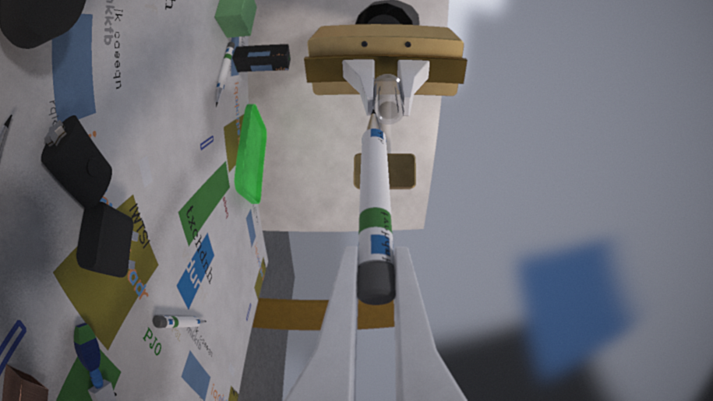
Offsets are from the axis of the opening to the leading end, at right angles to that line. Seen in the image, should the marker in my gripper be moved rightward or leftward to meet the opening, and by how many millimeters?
Rightward, 8.6 mm
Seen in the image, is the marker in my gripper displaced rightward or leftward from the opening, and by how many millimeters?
Leftward, 8.6 mm
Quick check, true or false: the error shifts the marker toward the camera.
True
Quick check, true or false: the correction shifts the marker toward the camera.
False
